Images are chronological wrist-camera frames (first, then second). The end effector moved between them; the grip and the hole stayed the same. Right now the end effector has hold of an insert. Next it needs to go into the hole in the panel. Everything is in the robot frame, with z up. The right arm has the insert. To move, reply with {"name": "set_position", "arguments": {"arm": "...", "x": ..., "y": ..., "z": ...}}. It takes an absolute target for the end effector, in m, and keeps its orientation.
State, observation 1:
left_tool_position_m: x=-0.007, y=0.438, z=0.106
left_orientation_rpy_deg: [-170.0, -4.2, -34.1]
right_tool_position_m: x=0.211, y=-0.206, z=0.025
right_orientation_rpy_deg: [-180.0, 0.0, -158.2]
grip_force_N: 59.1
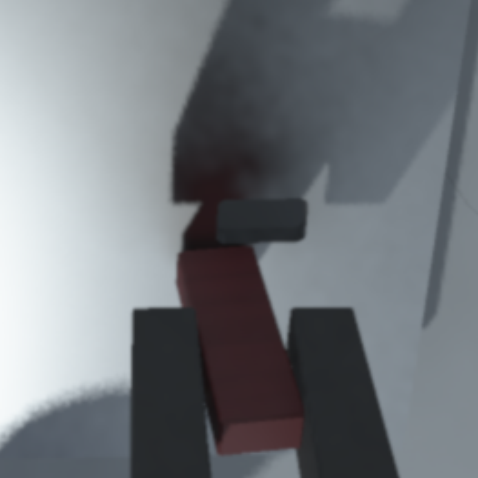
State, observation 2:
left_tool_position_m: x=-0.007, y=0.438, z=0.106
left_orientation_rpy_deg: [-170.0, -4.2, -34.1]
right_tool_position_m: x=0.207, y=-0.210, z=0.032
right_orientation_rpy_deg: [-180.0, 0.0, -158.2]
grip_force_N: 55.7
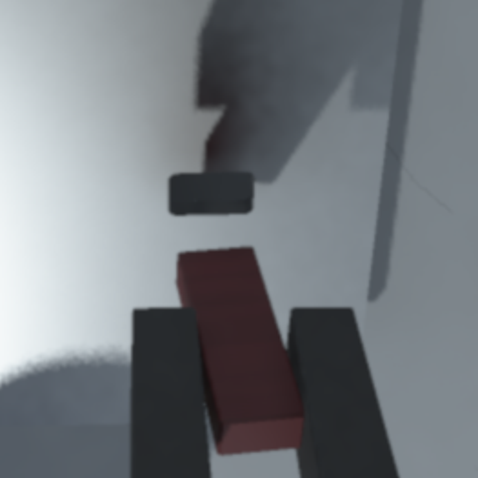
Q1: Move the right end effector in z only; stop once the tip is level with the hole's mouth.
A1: {"name": "set_position", "arguments": {"arm": "right", "x": 0.207, "y": -0.210, "z": 0.024}}
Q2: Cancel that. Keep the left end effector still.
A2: {"name": "set_position", "arguments": {"arm": "left", "x": -0.007, "y": 0.438, "z": 0.106}}
